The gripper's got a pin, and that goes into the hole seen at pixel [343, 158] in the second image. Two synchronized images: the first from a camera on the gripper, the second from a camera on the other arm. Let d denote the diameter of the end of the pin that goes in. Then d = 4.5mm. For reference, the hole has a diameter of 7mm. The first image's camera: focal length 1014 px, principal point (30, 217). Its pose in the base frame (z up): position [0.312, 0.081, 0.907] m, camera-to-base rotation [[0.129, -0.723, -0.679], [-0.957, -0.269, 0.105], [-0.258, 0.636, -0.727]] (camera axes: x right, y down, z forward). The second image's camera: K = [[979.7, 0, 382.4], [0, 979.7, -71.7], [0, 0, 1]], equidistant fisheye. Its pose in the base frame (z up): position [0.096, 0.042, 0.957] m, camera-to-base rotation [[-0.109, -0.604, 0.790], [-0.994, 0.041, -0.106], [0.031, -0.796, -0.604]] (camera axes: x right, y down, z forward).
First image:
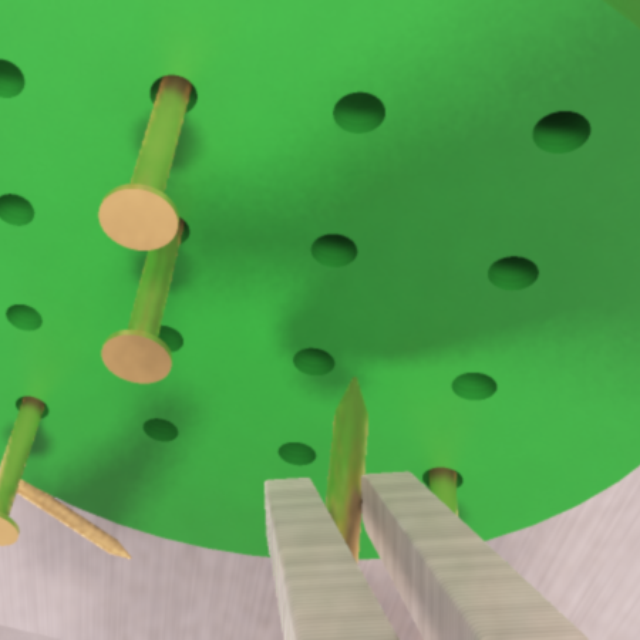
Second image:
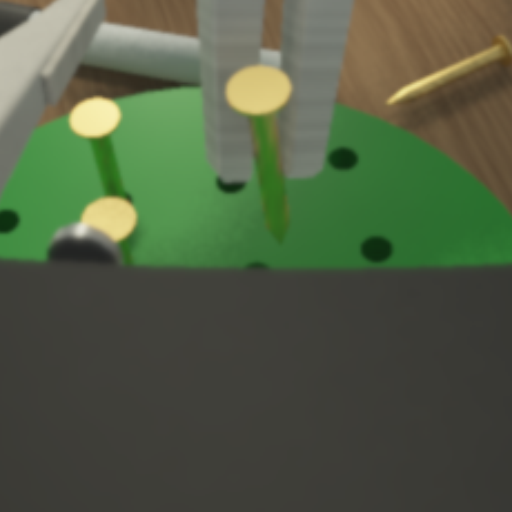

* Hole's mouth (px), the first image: (561, 132)
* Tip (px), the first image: (354, 378)
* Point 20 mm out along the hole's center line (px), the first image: (581, 229)
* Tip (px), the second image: (280, 243)
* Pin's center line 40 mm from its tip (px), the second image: (260, 102)
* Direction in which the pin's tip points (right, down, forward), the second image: [0.00, 0.79, 0.62]
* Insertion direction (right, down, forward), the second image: [-0.03, 0.80, 0.60]
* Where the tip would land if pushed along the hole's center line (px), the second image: (285, 296)
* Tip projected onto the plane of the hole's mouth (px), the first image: (358, 284)

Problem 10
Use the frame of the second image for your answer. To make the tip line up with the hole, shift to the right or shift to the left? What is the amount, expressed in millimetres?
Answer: Right, 13.4 mm

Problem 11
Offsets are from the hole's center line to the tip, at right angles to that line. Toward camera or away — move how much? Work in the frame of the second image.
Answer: 36.5 mm away from the camera.

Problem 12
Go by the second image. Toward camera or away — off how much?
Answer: 36.5 mm toward the camera.

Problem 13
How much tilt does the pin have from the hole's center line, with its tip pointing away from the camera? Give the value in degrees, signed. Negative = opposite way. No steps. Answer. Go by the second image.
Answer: 1

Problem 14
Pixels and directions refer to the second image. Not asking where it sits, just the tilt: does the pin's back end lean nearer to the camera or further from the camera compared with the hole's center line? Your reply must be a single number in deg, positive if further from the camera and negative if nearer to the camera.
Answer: -1

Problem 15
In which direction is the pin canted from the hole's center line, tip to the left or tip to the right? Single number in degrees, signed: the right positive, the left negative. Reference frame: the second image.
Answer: 2
